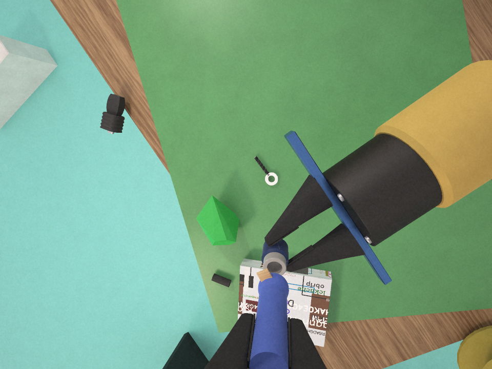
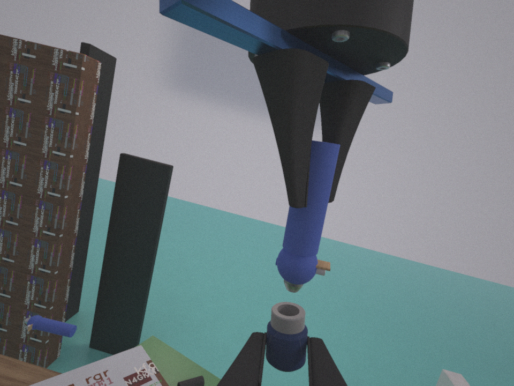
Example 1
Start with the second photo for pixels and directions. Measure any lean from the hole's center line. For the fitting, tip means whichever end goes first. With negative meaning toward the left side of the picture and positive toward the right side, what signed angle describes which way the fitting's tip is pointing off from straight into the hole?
-7°
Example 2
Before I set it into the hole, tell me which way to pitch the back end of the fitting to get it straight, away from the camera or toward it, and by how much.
Away from the camera by 4°
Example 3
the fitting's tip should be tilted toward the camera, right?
yes
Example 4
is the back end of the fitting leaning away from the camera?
no
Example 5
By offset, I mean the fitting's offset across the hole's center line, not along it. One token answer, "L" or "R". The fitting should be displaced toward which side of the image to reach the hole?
L
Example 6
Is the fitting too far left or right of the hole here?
right
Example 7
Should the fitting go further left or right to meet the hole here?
left
